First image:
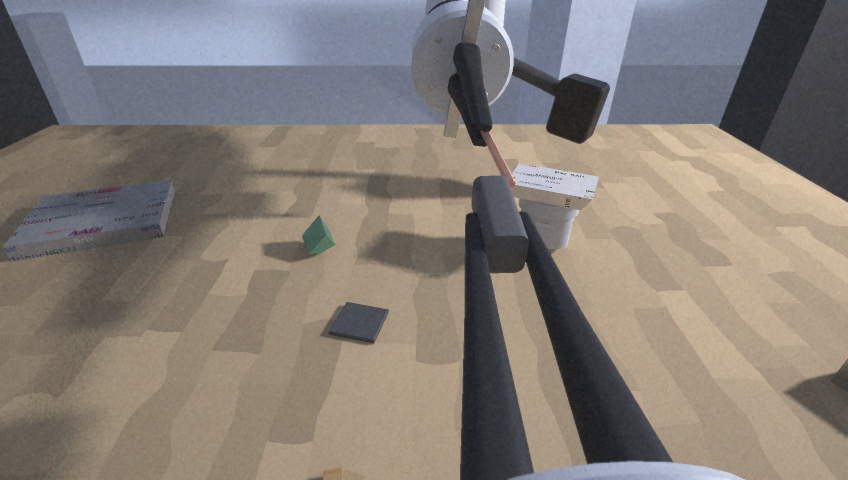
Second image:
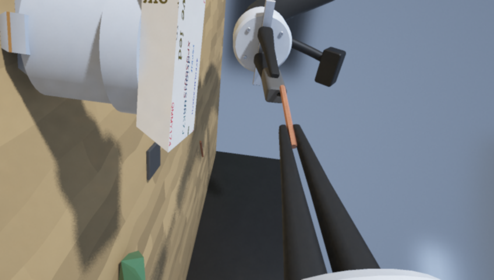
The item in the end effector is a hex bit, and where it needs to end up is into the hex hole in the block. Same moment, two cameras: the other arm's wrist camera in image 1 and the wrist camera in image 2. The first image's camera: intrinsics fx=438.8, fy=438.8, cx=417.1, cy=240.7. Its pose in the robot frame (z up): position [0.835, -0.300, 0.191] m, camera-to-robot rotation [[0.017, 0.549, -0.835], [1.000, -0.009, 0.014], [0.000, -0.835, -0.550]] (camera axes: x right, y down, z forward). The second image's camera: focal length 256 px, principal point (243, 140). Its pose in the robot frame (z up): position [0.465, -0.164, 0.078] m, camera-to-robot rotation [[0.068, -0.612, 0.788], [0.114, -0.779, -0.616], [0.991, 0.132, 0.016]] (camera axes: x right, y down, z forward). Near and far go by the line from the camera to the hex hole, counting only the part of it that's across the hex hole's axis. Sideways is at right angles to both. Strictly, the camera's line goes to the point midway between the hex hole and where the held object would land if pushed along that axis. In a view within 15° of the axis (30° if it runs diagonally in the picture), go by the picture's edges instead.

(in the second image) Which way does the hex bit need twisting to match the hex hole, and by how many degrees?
Clockwise, 17°
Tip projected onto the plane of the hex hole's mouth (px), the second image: (281, 86)
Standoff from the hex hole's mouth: 1.0 mm
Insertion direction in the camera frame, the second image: [-0.03, -0.62, 0.78]
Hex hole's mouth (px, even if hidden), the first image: (493, 186)

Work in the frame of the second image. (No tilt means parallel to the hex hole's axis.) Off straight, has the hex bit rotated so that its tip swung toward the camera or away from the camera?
Toward the camera

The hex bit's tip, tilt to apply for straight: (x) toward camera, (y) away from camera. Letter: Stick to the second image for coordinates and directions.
y
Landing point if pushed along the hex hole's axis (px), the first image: (511, 185)
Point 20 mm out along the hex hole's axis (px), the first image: (486, 163)

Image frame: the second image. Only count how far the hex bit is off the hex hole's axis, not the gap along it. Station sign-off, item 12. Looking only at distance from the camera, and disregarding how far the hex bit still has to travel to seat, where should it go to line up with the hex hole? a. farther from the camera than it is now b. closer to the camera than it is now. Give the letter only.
a

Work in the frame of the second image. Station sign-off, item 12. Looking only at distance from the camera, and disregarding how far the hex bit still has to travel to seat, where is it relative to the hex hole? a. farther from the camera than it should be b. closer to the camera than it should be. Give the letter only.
b

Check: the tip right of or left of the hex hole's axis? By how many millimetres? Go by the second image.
Right, 4.0 mm
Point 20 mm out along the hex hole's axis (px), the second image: (282, 106)

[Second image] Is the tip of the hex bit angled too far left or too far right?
Too far right
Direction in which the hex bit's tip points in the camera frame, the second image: [0.02, -0.66, 0.75]
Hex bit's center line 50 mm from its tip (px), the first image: (487, 137)
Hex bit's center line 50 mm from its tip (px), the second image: (289, 123)
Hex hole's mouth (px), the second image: (279, 94)
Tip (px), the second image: (282, 86)
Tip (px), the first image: (511, 184)
